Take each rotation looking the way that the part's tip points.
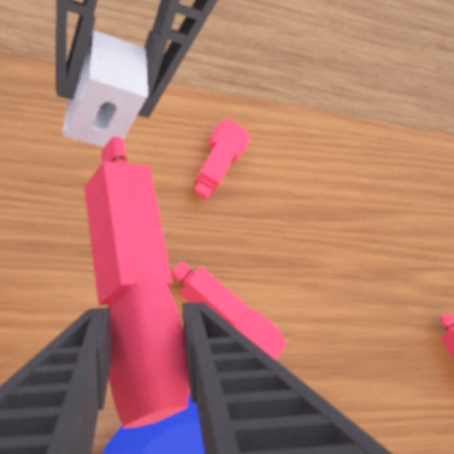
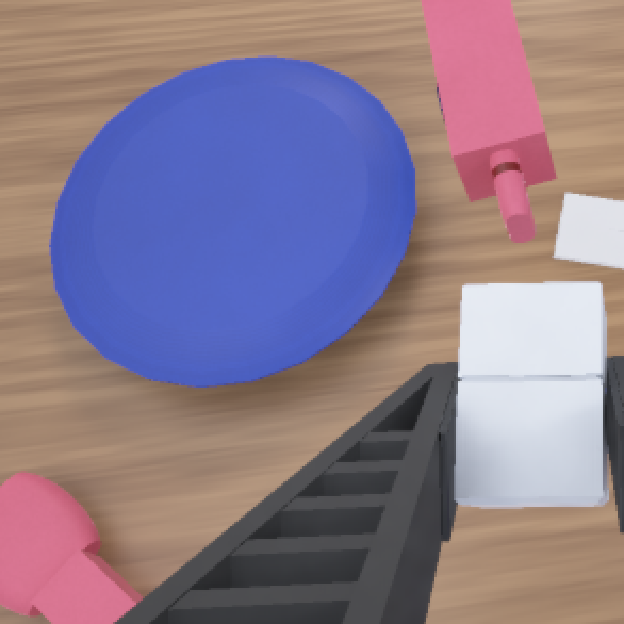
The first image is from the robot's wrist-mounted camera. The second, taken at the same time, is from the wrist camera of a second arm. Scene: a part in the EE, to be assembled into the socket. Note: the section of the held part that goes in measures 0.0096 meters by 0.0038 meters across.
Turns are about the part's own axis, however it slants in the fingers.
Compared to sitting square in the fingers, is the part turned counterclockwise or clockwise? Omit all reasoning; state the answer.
Clockwise
